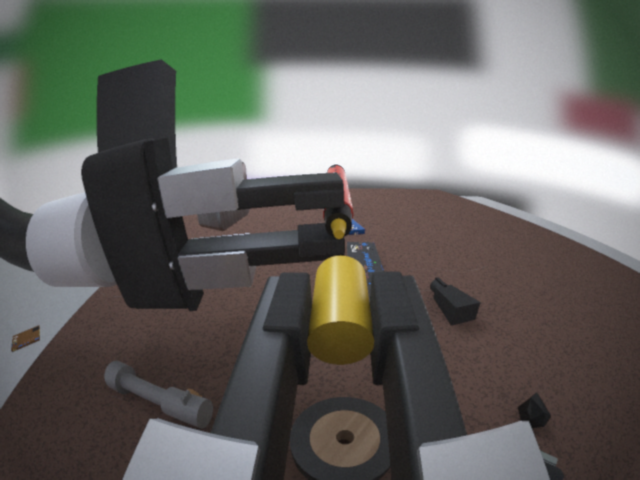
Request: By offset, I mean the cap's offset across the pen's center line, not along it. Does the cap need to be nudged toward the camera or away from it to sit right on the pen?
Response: Toward it
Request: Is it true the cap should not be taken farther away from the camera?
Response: Yes
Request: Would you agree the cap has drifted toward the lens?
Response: No
